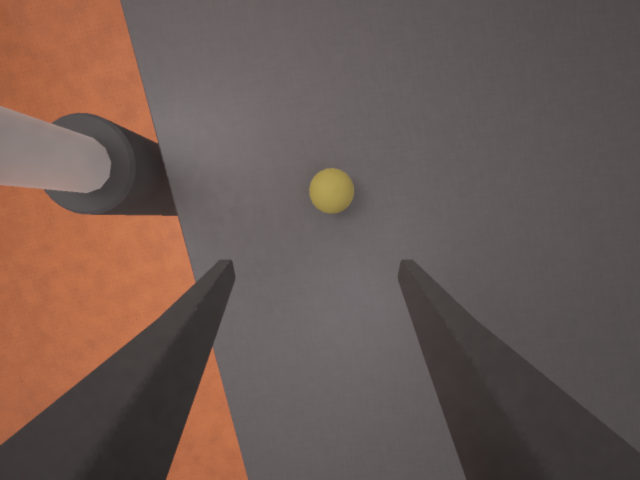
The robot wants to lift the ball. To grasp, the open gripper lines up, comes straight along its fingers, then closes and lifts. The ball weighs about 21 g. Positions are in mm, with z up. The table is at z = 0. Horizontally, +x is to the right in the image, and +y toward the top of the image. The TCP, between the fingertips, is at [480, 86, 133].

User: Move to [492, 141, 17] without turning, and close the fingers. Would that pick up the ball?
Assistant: Yes

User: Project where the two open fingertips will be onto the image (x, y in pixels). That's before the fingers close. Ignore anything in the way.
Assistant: [286, 184] and [374, 184]
